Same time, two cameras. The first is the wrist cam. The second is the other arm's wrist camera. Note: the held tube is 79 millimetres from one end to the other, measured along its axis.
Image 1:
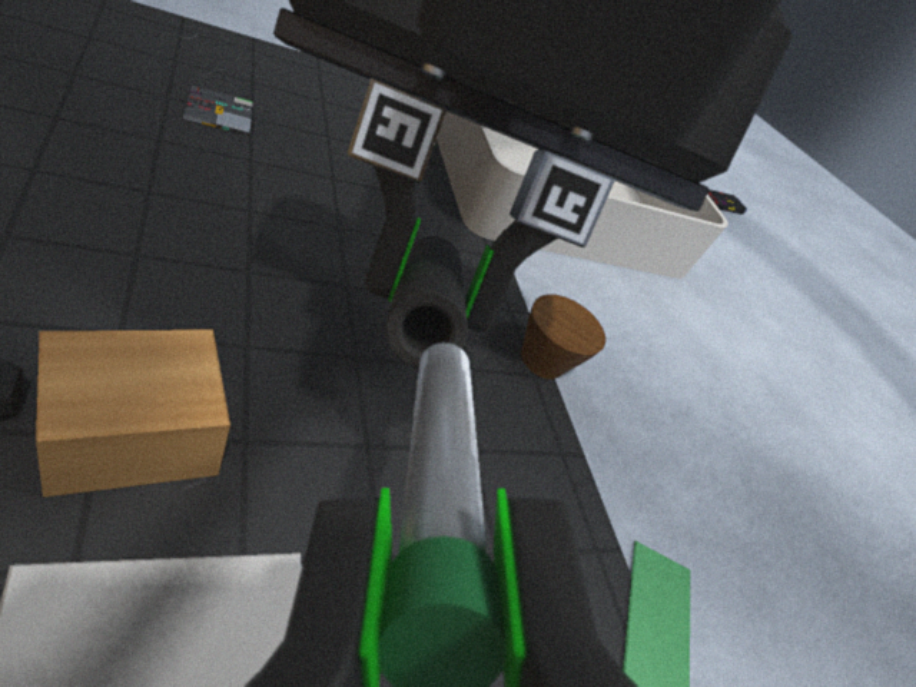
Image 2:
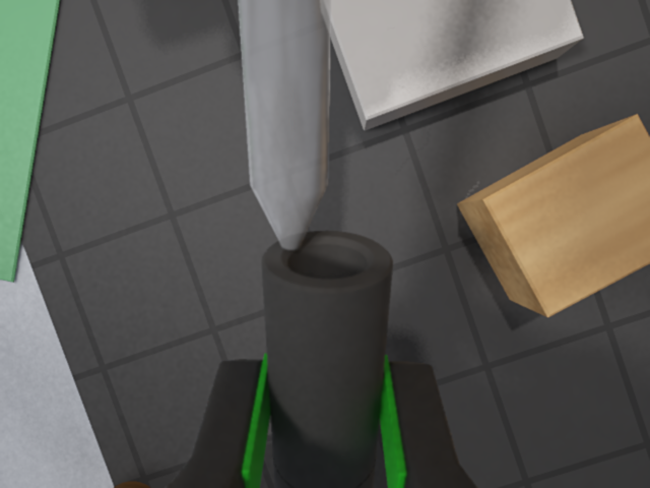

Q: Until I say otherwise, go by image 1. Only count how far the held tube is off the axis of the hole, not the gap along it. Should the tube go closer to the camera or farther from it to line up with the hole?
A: Closer

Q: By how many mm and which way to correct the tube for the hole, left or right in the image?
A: 4.0 mm left

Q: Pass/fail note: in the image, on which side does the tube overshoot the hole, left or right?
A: Right

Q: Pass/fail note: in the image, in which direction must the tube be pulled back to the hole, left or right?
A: Left
